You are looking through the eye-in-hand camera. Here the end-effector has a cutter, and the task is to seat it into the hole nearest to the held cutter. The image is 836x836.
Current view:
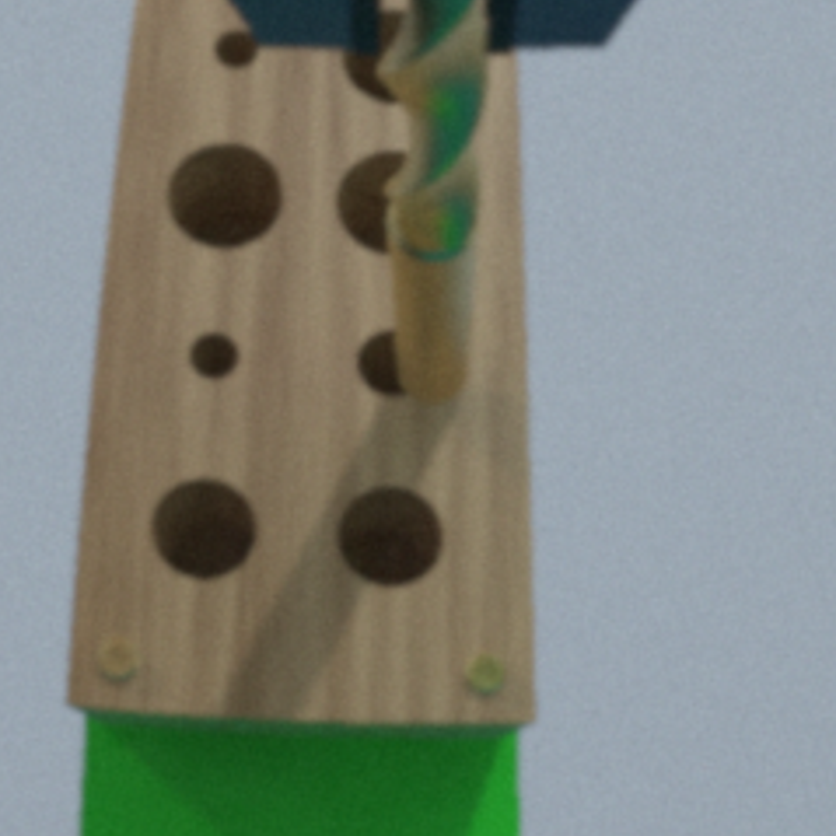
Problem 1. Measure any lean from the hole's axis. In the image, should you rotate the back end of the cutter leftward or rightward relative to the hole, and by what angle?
Rightward, 4°

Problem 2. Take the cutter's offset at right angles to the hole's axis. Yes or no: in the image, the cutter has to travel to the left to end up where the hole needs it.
Yes

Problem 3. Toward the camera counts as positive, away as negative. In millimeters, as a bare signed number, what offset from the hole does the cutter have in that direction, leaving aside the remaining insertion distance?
0.8

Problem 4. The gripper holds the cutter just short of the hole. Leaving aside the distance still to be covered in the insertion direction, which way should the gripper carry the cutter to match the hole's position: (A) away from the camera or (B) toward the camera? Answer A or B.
A
